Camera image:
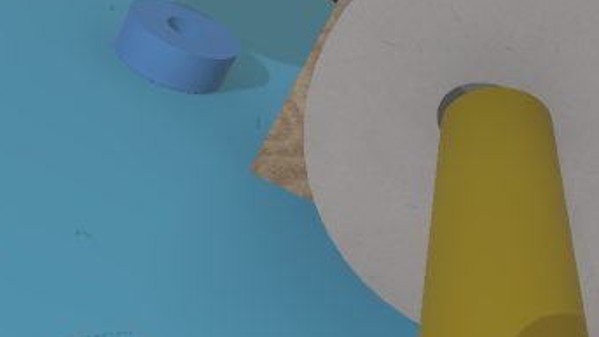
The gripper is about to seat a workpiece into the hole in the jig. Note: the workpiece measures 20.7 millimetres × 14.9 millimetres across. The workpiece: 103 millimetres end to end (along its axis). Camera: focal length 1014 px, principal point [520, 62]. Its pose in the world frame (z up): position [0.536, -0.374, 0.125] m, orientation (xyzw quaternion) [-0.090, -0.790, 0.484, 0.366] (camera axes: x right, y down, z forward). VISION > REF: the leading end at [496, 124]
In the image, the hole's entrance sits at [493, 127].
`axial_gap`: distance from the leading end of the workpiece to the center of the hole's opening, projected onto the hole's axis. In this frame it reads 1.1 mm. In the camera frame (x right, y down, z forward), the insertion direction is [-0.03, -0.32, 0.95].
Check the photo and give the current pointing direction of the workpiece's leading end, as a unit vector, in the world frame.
[-0.54, -0.84, 0.00]

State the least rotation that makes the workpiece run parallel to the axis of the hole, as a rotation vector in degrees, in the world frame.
[0, 0, 0]

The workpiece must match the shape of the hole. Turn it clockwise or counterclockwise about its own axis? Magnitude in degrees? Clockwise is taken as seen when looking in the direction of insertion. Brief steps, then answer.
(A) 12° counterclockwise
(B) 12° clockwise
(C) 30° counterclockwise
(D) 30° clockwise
Across its leading end, its midline runs from [441, 125] to [551, 123]
Matched to the hole, that would run from [448, 100] to [544, 148]
So it's rolled about 30° counterclockwise
Answer: D

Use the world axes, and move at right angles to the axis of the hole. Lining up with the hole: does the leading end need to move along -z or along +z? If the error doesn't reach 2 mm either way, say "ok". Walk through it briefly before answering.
Move right ≈ -0.6 mm, along [-0.73, 0.46, 0.51]
Move farther from the camera ≈ 1.0 mm, along [-0.43, 0.27, -0.86]
z: -0.6 × 0.51 + 1.0 × -0.86 = -1.2 mm
Answer: ok

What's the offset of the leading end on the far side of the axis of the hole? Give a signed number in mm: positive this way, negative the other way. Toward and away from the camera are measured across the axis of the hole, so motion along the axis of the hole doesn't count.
-1.0

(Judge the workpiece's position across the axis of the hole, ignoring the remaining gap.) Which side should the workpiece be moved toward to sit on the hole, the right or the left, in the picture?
left

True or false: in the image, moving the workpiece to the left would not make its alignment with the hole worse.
True

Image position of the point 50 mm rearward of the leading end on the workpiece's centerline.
[500, 260]

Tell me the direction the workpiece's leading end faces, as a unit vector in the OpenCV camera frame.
[-0.03, -0.32, 0.95]

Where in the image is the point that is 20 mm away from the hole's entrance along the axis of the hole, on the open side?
[494, 172]

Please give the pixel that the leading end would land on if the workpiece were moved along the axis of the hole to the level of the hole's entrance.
[496, 122]

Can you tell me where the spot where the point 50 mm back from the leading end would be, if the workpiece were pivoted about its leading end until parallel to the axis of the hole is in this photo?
[500, 260]

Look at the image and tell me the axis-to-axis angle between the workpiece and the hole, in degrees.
0°
